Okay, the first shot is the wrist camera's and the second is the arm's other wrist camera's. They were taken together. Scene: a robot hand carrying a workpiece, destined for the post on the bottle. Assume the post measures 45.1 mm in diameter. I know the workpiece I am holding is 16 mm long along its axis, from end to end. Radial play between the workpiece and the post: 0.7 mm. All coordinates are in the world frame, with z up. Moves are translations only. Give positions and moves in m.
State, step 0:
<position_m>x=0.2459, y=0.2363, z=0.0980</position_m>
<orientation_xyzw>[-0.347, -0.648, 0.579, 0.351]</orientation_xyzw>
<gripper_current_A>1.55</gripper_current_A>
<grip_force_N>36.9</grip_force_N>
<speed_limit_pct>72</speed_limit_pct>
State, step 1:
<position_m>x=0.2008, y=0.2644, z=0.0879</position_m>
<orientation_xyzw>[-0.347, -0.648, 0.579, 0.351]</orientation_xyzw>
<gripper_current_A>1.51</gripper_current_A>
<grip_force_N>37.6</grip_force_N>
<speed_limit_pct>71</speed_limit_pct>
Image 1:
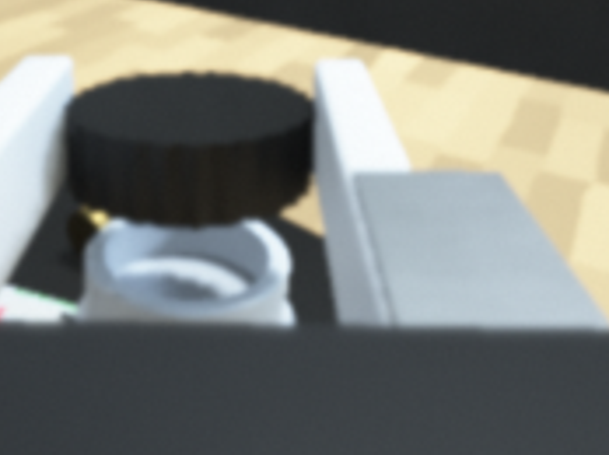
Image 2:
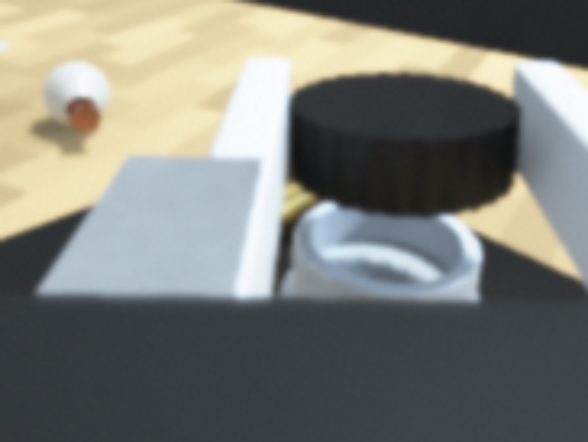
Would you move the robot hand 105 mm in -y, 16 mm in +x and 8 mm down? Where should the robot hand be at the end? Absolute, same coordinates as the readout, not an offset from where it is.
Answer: x=0.2168, y=0.1594, z=0.0799
